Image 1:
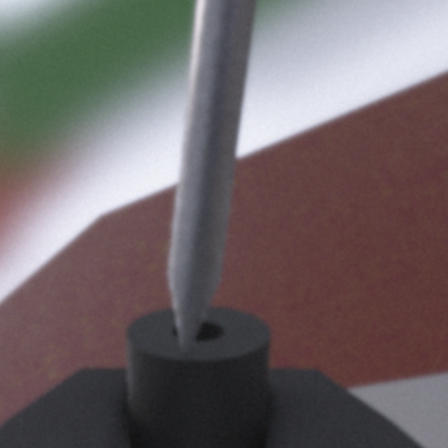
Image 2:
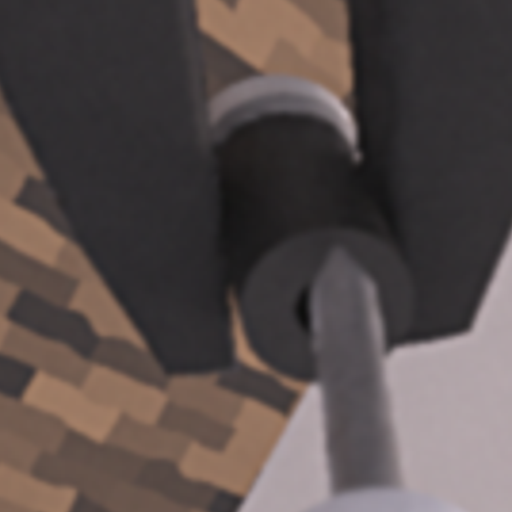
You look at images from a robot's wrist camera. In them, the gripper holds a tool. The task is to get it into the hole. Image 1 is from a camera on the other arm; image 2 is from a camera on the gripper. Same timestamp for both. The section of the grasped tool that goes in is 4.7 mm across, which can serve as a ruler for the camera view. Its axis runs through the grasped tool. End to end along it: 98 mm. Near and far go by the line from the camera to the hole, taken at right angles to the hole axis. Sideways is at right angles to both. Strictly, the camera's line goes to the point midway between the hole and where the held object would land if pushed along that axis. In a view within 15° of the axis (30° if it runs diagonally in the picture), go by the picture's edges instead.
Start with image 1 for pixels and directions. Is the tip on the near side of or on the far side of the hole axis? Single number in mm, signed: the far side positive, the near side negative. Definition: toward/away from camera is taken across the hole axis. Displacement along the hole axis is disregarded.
-5.1
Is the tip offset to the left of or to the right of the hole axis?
left
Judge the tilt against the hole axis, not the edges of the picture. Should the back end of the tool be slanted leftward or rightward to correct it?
It should be slanted leftward.
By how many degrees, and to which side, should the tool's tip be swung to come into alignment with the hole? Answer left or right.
7 degrees, right
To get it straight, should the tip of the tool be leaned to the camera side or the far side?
Lean it 4° to the far side.
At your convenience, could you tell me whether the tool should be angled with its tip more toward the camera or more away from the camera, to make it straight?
Away
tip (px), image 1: (185, 350)
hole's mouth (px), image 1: (198, 330)
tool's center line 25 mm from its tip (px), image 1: (220, 59)
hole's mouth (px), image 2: (326, 308)
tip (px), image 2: (336, 248)
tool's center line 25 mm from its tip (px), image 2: (361, 438)
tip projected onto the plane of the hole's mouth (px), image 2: (336, 247)
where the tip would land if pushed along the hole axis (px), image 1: (185, 352)
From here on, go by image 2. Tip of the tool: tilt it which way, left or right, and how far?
7° to the left
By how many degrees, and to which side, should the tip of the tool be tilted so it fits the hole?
7° to the left
